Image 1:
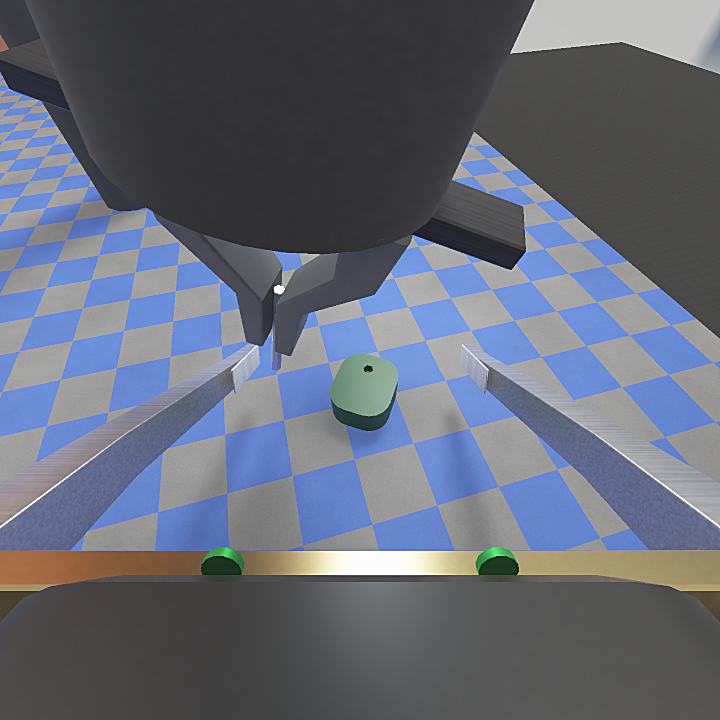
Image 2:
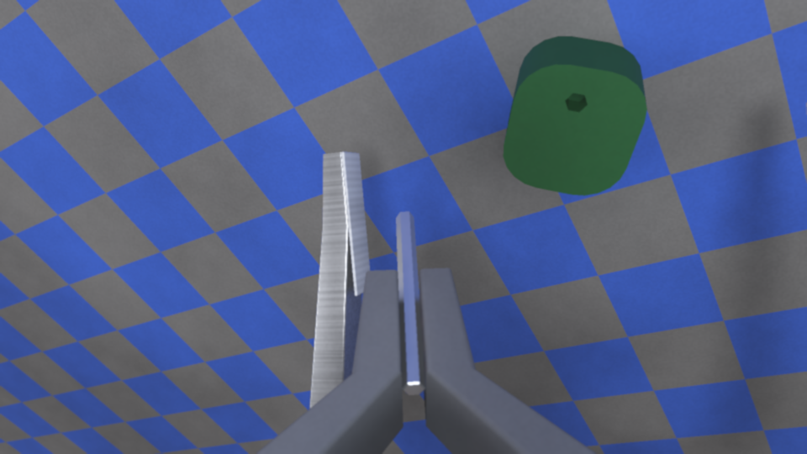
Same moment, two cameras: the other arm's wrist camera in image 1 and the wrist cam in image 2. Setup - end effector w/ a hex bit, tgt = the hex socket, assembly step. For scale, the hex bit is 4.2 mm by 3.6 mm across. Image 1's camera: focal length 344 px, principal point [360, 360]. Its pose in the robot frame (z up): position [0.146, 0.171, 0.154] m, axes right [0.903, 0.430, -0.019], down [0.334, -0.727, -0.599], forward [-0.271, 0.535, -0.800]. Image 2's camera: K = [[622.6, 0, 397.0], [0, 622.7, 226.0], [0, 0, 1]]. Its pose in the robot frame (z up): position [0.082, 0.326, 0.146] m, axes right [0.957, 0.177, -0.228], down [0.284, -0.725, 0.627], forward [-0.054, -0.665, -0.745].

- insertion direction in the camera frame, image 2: [0.23, -0.63, 0.74]
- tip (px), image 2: [404, 217]
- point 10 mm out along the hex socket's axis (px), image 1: [368, 356]
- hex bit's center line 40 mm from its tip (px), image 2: [412, 356]
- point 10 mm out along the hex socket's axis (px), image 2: [575, 125]
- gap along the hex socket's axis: 20.9 mm
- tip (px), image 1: [276, 367]
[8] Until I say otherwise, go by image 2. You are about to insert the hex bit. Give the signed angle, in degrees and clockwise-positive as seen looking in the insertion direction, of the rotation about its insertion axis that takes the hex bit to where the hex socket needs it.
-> +5.9°
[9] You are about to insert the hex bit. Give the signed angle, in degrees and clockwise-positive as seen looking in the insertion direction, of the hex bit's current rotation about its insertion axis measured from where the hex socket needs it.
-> -5.9°
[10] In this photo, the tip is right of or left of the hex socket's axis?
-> left
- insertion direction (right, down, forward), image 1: [0.02, 0.60, 0.80]
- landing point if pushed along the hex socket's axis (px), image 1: [285, 392]
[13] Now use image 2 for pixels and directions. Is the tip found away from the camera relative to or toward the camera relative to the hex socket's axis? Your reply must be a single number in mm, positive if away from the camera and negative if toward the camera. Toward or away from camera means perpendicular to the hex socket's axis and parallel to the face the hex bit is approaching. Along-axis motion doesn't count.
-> 25.7
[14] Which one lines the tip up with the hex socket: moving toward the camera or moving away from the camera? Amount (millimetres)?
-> toward, 25.7 mm
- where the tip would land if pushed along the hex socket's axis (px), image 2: [422, 167]
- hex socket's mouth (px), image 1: [368, 369]
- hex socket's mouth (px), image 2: [576, 102]
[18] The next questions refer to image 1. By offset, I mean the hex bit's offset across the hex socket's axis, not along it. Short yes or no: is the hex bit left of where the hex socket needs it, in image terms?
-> Yes
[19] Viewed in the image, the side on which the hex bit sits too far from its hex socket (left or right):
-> Left
